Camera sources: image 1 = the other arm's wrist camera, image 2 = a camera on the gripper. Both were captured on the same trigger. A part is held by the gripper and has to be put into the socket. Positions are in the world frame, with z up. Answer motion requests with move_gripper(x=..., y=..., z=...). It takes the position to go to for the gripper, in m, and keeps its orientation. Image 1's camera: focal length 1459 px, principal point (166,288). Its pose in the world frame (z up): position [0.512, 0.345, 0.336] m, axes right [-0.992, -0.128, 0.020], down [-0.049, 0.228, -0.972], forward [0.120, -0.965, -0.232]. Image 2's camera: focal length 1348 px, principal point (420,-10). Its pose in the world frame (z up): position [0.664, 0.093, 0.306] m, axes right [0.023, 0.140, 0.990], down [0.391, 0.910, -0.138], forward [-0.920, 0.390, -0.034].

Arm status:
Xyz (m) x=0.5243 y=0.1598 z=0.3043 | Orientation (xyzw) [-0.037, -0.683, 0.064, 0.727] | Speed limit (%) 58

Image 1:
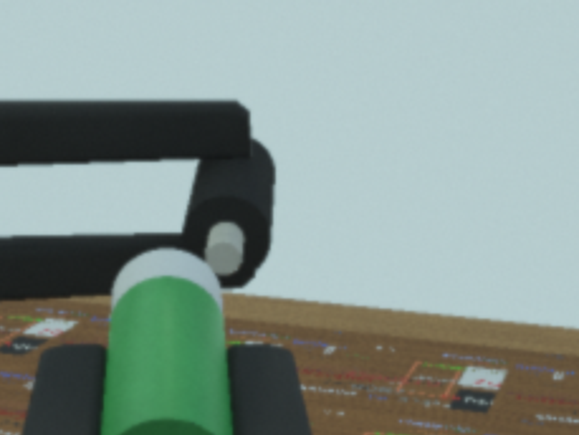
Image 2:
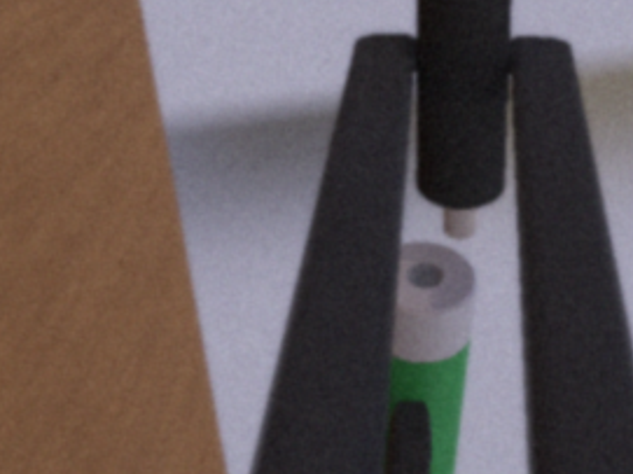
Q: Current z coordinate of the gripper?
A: 0.3043 m
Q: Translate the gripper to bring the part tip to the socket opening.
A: move_gripper(x=0.5305, y=0.1612, z=0.2997)
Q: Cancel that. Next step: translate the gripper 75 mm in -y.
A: move_gripper(x=0.5243, y=0.0848, z=0.3043)
